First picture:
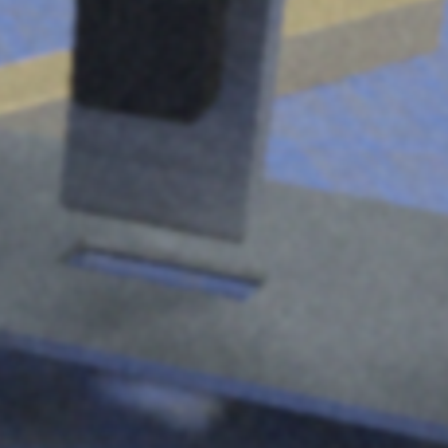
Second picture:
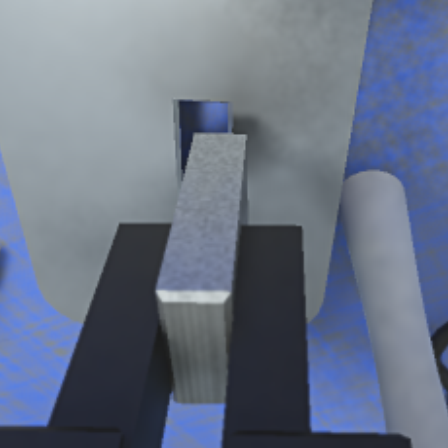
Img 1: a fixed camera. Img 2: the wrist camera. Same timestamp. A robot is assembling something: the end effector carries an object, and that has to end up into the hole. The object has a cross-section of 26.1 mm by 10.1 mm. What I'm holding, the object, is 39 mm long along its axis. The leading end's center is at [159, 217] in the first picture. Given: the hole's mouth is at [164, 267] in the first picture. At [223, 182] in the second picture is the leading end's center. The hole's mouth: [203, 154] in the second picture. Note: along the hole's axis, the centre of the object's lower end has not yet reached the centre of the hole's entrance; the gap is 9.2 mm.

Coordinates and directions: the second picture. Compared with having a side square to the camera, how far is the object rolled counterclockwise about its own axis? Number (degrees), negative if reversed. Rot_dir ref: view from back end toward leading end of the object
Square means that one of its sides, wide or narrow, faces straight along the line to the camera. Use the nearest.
9

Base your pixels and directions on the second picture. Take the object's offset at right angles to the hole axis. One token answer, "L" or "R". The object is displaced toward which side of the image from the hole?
R

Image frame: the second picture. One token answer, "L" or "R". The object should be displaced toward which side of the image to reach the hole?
L

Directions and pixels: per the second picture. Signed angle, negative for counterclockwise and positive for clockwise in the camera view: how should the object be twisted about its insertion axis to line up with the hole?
3°

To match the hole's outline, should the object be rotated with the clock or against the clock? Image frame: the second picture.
with
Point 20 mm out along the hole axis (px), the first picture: [176, 131]
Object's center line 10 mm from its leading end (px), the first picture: [166, 148]
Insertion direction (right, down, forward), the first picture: [-0.09, 0.96, 0.27]
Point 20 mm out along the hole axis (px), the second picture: [190, 220]
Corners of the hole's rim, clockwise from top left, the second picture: [177, 103], [227, 105], [226, 200], [182, 198]
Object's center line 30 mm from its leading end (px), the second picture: [205, 306]
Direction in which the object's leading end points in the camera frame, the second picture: [0.01, -0.51, 0.86]
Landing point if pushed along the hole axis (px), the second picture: [227, 155]
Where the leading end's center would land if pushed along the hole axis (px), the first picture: [153, 280]
